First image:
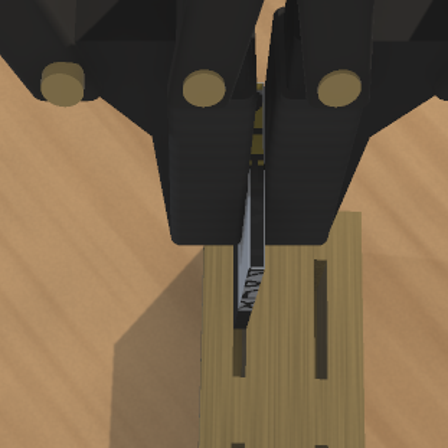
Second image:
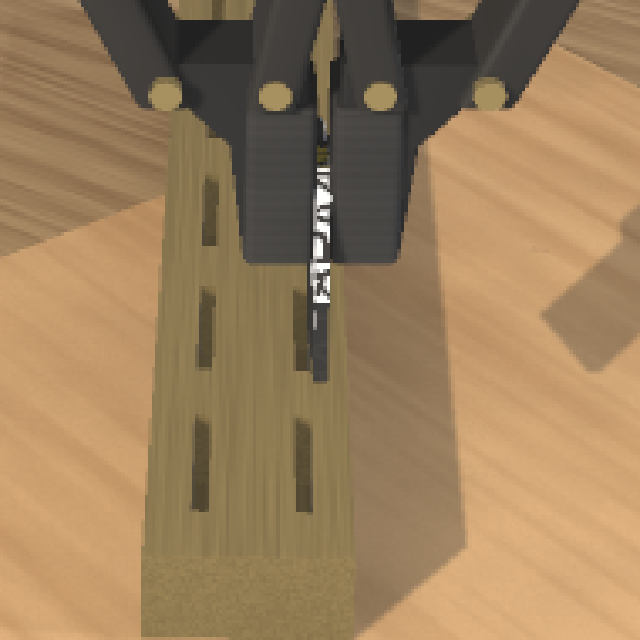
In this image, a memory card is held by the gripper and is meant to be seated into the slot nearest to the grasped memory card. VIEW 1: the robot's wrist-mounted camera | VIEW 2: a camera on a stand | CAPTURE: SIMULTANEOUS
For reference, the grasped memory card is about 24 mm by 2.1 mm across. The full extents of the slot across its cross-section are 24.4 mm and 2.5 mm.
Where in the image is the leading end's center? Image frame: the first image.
(239, 257)
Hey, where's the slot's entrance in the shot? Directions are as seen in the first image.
(240, 316)
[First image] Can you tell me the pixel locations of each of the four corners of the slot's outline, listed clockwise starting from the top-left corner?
(234, 257), (247, 257), (245, 377), (232, 376)
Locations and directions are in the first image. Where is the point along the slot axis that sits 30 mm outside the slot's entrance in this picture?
(253, 231)
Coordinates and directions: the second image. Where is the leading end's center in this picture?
(316, 349)
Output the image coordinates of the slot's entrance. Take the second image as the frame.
(303, 463)
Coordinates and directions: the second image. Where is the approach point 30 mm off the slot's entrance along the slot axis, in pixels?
(308, 292)
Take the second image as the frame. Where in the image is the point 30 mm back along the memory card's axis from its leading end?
(319, 155)
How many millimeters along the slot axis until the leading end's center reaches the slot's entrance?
20.7 mm
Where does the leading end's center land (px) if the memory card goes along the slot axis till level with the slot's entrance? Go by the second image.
(313, 466)
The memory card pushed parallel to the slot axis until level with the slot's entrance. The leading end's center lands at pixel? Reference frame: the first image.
(232, 312)
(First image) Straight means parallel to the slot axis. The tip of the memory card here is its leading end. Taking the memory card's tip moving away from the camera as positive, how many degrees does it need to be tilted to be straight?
-11°
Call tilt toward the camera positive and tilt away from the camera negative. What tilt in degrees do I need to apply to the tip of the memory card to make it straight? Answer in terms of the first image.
+11°
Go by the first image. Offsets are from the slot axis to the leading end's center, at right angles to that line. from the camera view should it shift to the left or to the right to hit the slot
to the right
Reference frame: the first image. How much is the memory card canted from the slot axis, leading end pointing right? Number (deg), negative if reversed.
-1
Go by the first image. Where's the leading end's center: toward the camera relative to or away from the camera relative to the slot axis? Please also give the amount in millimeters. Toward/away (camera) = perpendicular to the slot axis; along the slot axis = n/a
Away, 0.5 mm
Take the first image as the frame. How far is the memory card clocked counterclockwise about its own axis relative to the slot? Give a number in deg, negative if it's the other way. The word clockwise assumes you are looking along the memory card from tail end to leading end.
+2
